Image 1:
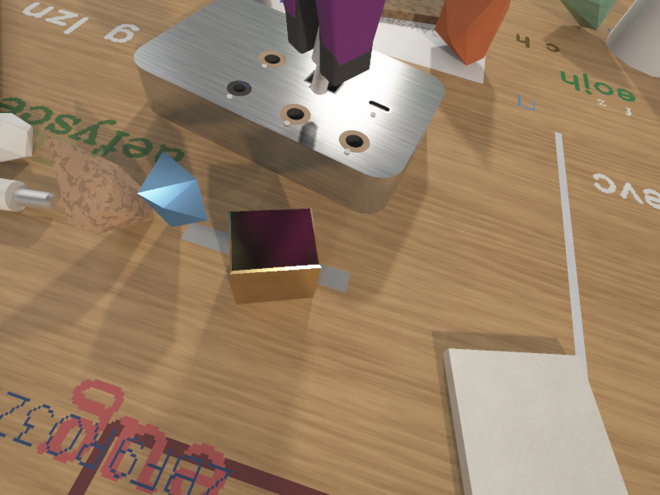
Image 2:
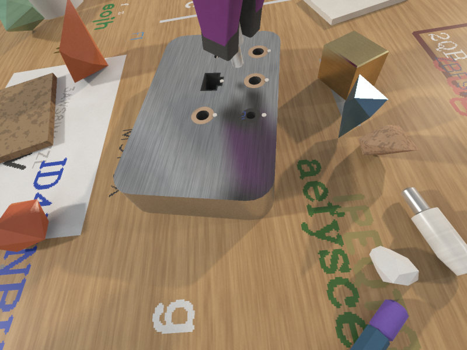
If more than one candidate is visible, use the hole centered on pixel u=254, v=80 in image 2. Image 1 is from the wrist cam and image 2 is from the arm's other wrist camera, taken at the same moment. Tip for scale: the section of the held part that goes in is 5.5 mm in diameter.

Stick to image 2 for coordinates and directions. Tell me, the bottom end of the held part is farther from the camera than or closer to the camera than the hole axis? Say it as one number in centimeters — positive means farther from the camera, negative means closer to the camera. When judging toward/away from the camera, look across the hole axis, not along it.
+0.5

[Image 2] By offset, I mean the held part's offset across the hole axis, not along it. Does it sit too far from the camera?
Yes.

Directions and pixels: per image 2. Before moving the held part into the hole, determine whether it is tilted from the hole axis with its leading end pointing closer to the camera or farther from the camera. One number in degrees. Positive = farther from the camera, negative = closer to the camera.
-5.7

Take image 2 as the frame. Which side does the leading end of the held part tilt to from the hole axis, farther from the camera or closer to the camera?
closer
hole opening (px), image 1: [295, 114]
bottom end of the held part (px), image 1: [317, 91]
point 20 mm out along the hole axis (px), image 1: [299, 60]
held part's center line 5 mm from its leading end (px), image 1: [321, 78]
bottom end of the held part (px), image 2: [238, 65]
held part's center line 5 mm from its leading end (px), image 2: [236, 55]
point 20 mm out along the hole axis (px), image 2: [252, 42]
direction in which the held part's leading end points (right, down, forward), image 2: [0.24, 0.58, 0.78]
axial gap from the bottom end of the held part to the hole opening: 0.6 cm
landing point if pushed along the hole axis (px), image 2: [239, 75]
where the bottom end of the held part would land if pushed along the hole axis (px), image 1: [315, 106]

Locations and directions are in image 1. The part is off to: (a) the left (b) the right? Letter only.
b
